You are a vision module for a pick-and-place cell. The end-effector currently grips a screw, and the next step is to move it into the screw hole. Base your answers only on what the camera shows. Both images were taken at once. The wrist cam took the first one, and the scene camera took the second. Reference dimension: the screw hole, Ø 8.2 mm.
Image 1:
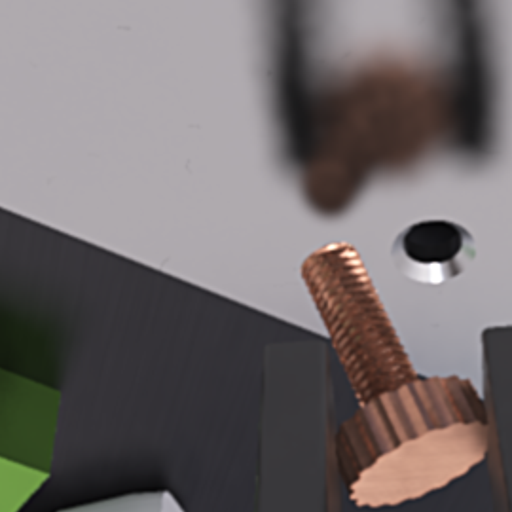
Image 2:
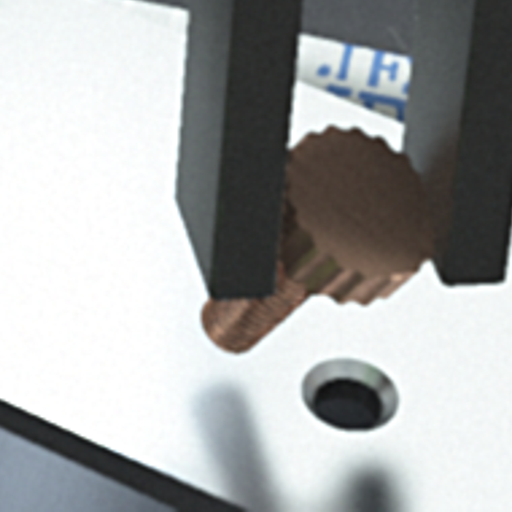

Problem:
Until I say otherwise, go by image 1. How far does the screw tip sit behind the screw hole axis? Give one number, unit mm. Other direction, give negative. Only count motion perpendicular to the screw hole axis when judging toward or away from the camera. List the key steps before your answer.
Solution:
Image 1: leading end at (327, 260), screw hole at (433, 251)
Image 2: leading end at (228, 325), screw hole at (349, 394)
Let g be the gap along the axis, d the offset away from image 1's camera, and s the offset to the right in image 1
s ≈ -13.9 mm
In image 1 it looks -0.2 mm out along the axis: 0.69 g + 0.72 d + 0.04 s = -0.2
In image 2 it looks 4.7 mm out along the axis: 0.67 g - 0.7 d + 0.26 s = 4.7
Solving: g = 6.5 mm, d = -5.7 mm
=> -5.7
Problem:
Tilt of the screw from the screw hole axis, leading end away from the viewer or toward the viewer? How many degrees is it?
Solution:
toward, 16°
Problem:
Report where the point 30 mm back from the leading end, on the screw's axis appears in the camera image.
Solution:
(421, 459)
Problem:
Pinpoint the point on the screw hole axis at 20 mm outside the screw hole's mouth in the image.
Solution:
(445, 361)
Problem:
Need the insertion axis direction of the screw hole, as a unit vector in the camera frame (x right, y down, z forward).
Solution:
[-0.10, -0.75, 0.65]
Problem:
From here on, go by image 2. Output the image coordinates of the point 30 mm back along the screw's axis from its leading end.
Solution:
(359, 204)
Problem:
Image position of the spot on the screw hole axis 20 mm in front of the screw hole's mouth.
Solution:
(373, 275)
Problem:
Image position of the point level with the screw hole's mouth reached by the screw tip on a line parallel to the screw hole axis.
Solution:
(222, 362)
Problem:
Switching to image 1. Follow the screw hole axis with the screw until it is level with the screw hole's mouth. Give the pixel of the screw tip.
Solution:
(326, 226)
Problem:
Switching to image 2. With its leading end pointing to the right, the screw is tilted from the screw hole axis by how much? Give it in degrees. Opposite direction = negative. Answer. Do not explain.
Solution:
-23
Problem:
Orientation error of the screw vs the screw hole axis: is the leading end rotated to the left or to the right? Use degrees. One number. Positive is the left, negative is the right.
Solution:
23
